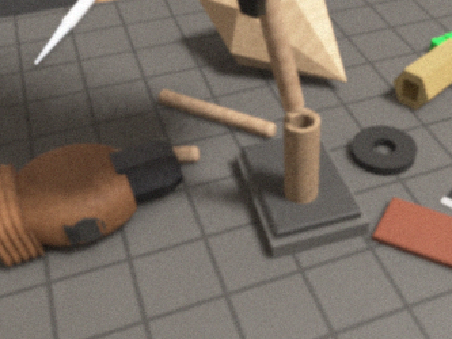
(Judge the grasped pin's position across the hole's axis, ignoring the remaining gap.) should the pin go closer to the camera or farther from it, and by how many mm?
farther from the camera, 1.6 mm
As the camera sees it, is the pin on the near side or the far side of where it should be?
the near side
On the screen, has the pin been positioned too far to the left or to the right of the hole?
It has been positioned too far to the left.
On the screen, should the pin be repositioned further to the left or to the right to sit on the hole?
It should be repositioned further to the right.
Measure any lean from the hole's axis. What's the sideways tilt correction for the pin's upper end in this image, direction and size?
Right, 12°
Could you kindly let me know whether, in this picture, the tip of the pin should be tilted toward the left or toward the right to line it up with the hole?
The tip should be tilted toward the left.
